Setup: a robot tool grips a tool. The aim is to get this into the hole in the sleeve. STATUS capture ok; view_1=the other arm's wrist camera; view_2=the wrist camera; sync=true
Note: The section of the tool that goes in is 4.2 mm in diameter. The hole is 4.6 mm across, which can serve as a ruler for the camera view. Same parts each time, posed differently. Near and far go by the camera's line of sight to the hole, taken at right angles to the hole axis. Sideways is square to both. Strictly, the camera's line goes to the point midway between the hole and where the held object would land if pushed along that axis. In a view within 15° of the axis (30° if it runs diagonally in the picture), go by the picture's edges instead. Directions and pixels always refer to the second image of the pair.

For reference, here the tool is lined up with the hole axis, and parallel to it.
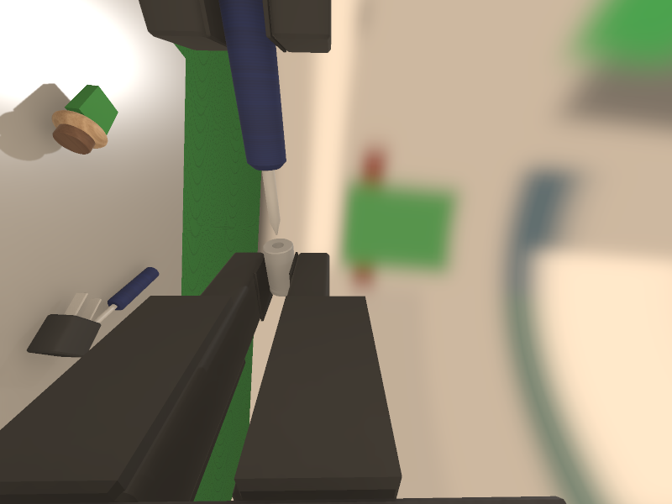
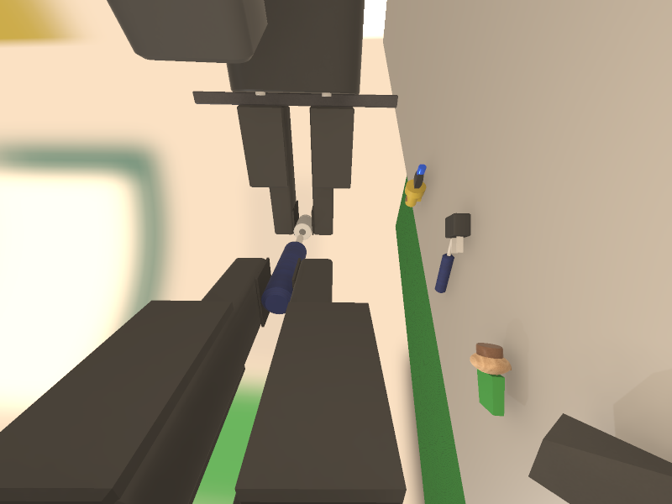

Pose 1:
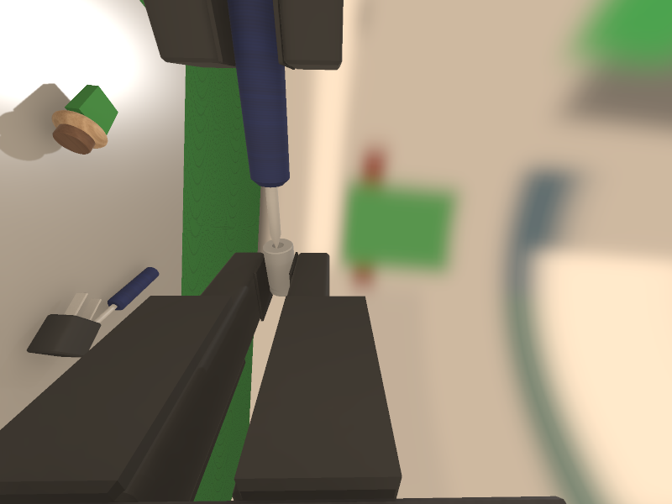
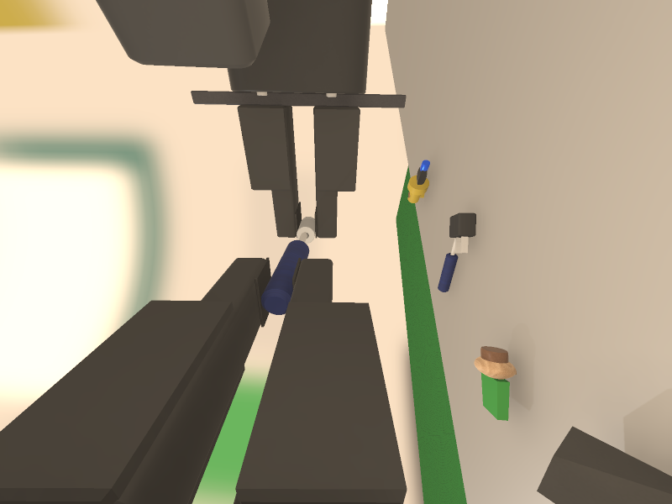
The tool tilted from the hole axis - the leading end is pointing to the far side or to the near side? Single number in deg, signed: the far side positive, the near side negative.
-1
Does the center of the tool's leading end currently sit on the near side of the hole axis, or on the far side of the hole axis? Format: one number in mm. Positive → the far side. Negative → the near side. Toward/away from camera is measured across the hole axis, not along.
-2.4
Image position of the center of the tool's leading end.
(305,232)
